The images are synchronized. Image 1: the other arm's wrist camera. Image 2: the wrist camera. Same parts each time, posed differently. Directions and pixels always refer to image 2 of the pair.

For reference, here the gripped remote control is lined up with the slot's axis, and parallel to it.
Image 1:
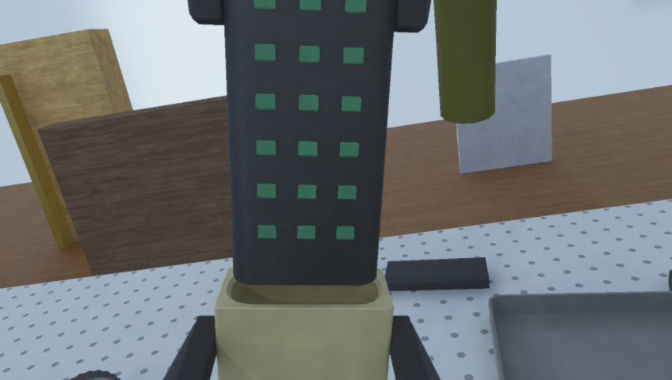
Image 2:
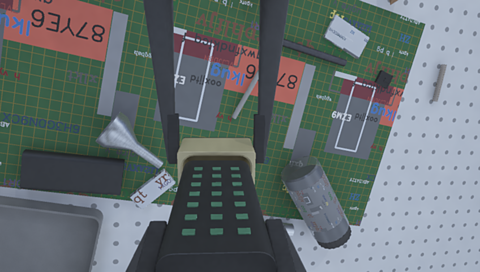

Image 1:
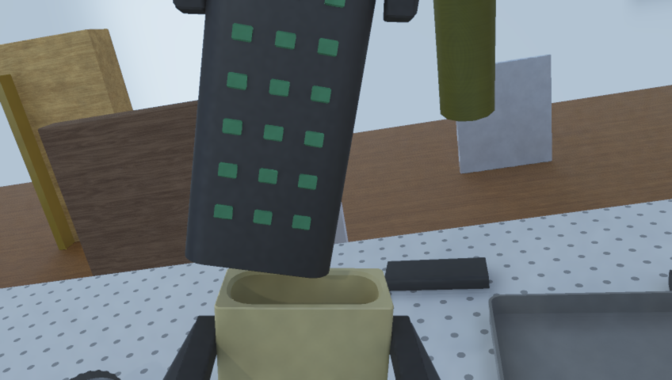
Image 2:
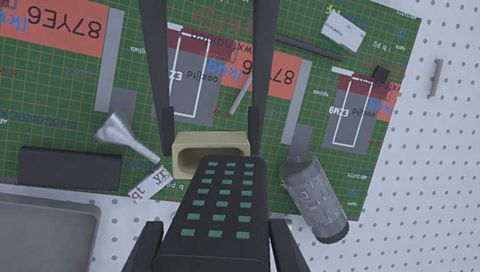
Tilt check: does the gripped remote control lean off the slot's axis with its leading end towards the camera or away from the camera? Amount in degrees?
Towards, 2.5°
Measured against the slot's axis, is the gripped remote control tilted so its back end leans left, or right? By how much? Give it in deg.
Left, 7.4°
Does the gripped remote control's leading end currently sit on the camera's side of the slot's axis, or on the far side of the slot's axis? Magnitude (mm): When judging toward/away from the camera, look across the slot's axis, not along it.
Far side, 2 mm
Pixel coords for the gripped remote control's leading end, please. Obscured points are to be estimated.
(233, 167)
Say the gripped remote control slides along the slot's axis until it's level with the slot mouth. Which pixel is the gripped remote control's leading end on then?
(232, 163)
